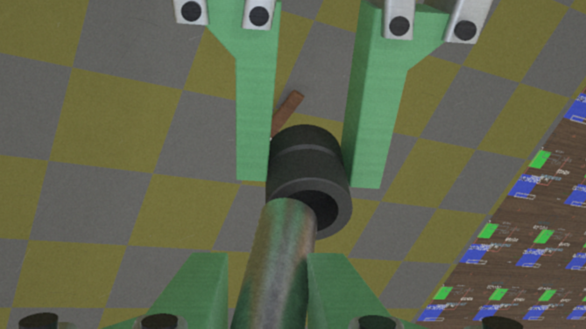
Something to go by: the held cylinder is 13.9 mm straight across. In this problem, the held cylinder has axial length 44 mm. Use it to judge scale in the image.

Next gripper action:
Tilt the held cylinder's rear end 10° to the right and 2° further from the camera, pivoting on its tip. Move the held cylinder 5 mm to the right and 1 mm further from the camera. Then push it straight in.
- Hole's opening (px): (309, 211)
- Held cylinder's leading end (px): (288, 220)
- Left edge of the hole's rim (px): (279, 213)
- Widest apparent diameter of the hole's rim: 59 px
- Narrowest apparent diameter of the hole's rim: 43 px
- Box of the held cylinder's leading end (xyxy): [260, 198, 317, 240]
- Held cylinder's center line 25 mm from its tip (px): (271, 311)
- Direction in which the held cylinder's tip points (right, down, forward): [0.20, -0.49, 0.85]
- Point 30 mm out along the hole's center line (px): (320, 325)
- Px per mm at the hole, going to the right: 4.1
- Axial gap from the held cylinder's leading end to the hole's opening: 3 mm
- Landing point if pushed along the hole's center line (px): (288, 211)
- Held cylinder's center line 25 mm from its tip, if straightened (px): (293, 314)
